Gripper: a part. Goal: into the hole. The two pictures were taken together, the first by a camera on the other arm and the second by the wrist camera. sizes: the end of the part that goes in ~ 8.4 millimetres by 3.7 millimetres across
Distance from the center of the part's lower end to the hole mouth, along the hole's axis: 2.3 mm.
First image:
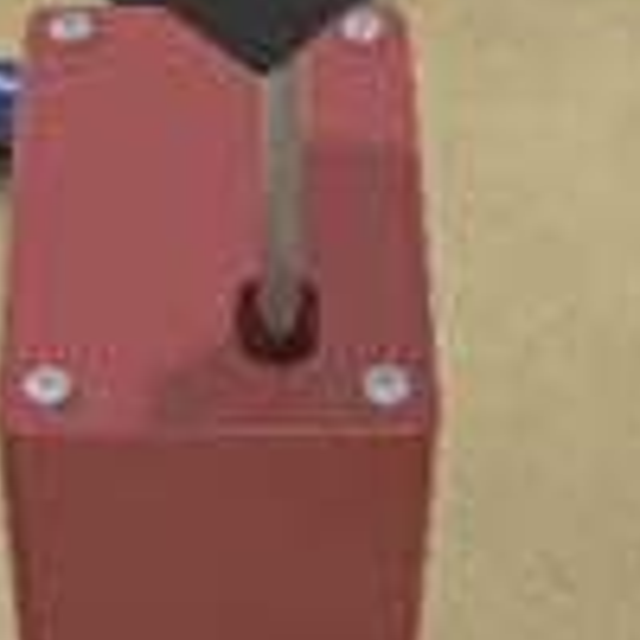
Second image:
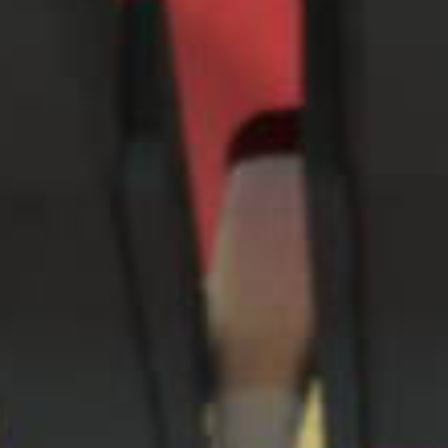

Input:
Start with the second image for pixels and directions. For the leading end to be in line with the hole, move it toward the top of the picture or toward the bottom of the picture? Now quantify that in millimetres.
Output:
Up, 0.1 mm
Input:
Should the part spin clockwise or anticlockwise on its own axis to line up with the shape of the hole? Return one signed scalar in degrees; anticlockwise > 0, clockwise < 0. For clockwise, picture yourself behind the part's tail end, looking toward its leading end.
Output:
0
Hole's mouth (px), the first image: [277, 319]
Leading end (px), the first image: [278, 317]
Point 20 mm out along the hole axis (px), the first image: [280, 171]
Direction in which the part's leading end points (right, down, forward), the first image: [0.01, 0.66, 0.75]
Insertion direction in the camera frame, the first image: [0.01, 0.66, 0.75]
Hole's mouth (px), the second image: [311, 162]
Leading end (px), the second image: [285, 171]
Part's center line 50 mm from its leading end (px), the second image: [263, 368]
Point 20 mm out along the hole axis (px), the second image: [307, 229]
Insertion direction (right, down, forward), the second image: [0.02, -0.41, 0.91]
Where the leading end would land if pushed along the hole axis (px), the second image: [285, 163]
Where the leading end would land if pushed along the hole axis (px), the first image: [278, 332]
